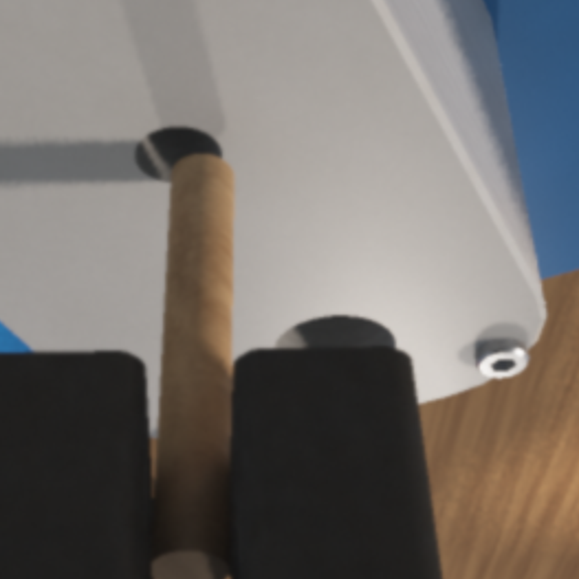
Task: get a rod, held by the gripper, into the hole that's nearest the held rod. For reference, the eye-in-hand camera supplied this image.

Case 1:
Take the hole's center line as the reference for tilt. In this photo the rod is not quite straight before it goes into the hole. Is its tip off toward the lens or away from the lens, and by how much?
Away from the lens, 5°
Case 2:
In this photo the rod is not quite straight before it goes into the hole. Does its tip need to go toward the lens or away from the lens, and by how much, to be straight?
Toward the lens, 5°
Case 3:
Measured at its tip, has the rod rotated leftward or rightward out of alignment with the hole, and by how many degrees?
Rightward, 2°
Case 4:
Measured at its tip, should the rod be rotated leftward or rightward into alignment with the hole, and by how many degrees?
Leftward, 2°
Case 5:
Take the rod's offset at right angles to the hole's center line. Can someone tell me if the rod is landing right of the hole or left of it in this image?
It's landing right of it.
